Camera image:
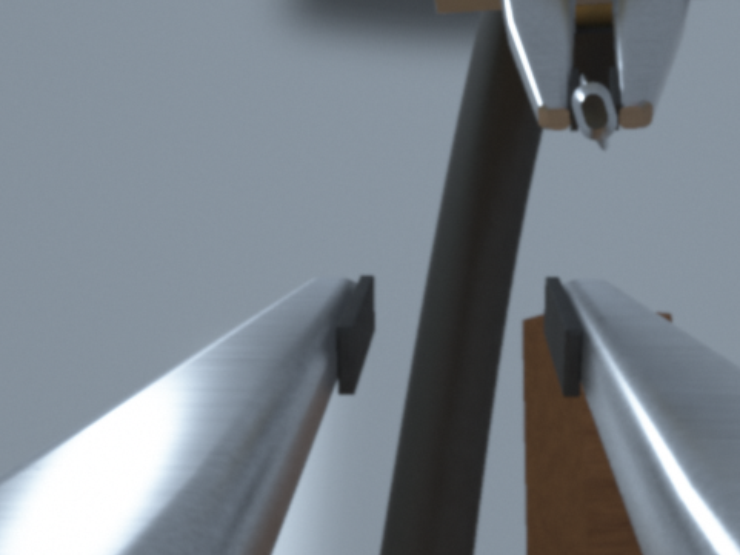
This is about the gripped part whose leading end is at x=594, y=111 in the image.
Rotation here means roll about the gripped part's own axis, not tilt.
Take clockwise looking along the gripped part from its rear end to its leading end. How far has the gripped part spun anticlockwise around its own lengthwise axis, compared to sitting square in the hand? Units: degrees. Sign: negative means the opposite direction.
-16
